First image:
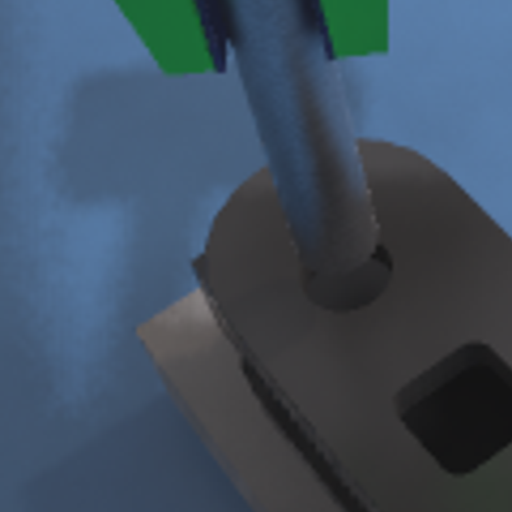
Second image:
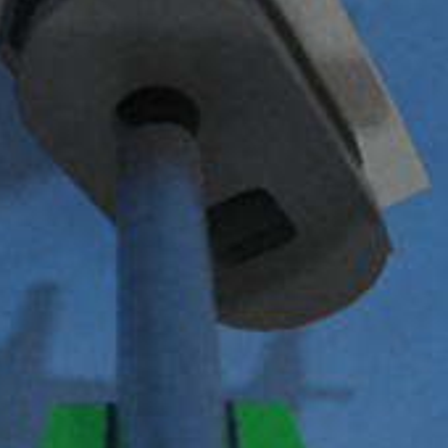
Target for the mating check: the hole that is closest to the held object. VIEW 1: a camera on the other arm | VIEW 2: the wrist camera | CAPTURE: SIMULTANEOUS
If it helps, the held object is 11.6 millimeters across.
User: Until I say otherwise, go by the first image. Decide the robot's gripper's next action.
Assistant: It's lined up and straight, so slide it straight in.
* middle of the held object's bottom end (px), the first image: (336, 238)
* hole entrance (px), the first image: (345, 271)
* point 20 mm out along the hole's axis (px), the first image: (320, 182)
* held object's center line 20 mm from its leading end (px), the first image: (309, 144)
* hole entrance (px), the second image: (155, 121)
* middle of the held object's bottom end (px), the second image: (157, 155)
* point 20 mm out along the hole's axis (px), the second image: (160, 216)
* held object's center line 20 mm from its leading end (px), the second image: (163, 260)
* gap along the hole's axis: 8 mm
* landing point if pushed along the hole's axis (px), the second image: (155, 121)
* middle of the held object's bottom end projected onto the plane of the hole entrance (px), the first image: (345, 271)
